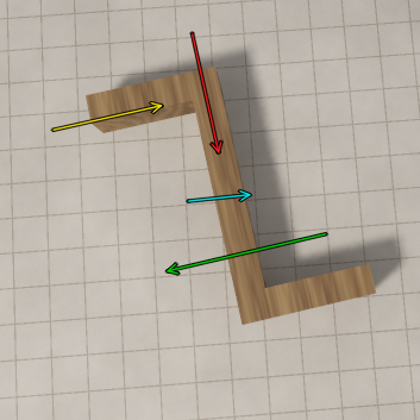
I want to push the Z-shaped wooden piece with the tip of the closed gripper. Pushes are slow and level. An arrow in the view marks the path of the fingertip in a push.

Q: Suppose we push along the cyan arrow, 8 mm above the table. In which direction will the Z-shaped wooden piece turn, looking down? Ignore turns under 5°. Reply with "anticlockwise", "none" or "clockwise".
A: none
